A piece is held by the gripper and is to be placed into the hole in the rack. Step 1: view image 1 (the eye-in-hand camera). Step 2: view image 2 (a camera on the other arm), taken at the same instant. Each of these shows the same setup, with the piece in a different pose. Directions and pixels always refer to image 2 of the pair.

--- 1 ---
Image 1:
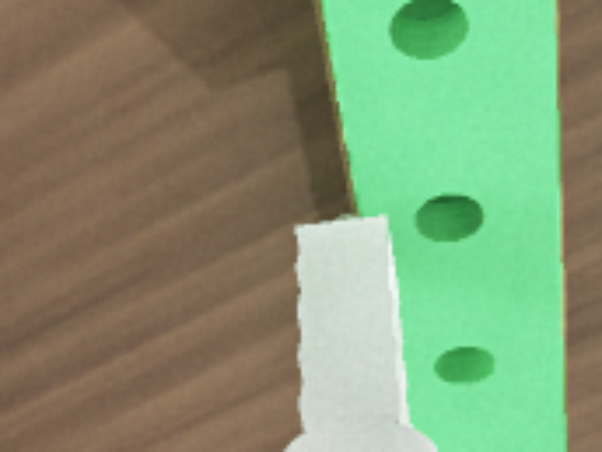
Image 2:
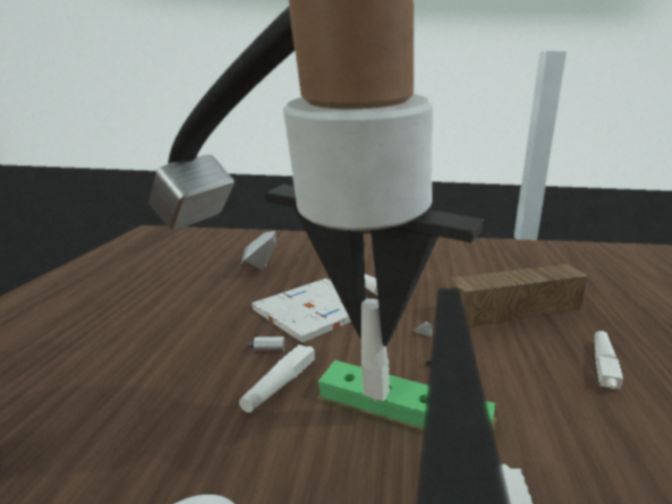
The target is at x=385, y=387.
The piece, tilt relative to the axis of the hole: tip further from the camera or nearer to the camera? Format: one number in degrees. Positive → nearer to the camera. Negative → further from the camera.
0

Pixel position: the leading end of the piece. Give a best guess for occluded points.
x=377, y=399

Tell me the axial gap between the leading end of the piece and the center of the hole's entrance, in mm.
0.2 mm

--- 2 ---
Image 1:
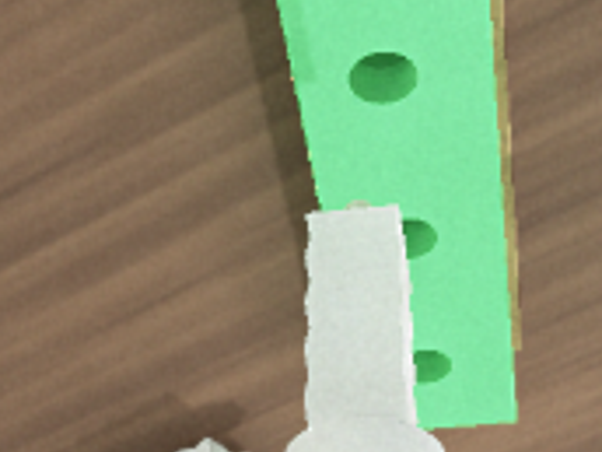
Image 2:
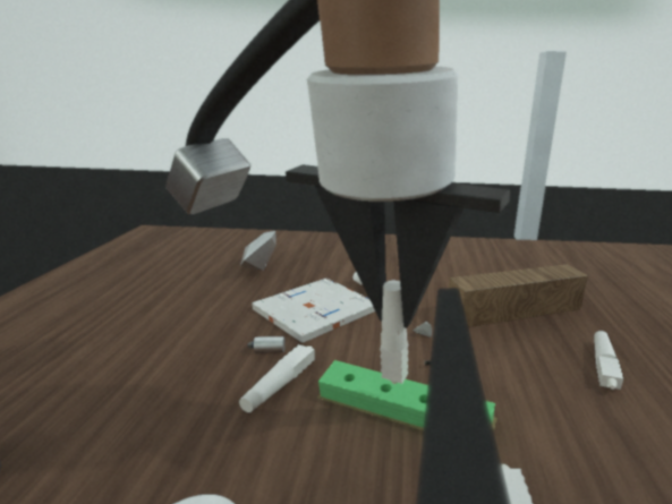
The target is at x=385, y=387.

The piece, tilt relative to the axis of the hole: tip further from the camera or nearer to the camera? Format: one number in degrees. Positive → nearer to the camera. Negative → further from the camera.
-2

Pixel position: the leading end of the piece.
x=394, y=382

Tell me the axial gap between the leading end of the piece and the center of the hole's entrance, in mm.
11.4 mm

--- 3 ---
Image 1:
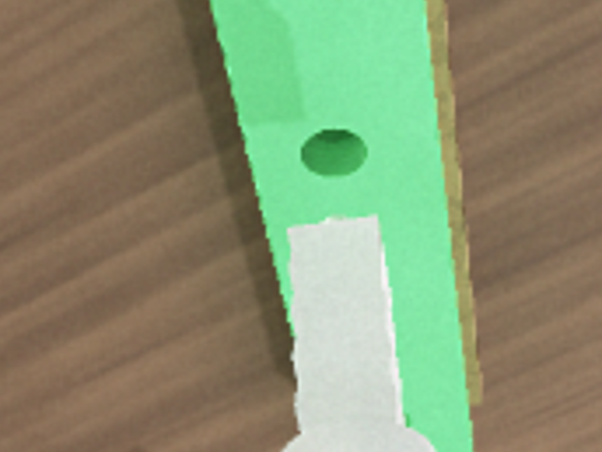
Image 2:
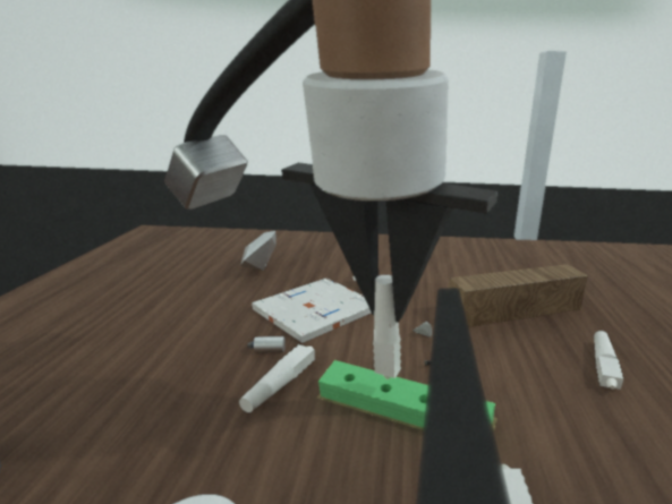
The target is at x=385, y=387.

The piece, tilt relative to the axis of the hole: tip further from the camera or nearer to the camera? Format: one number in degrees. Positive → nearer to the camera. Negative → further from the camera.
1

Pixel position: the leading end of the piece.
x=387, y=377

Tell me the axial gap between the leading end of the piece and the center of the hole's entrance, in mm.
9.5 mm

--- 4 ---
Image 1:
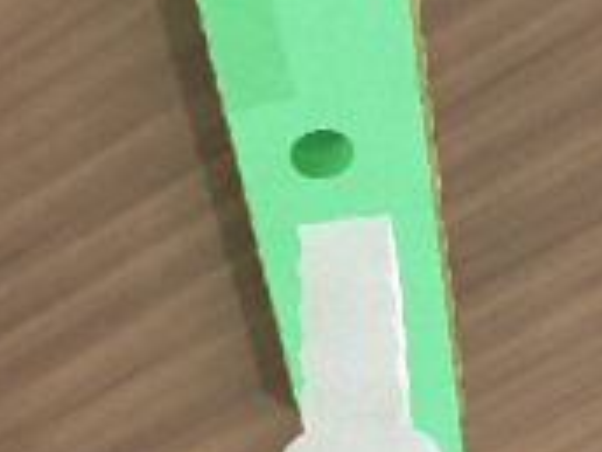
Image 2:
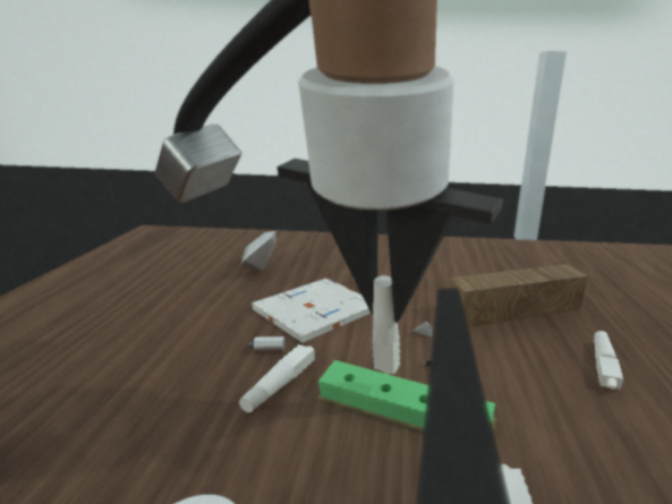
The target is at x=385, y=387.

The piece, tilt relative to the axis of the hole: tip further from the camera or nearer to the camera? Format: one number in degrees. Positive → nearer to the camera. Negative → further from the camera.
-5

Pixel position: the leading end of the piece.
x=387, y=372

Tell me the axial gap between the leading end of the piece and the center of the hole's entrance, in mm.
11.7 mm
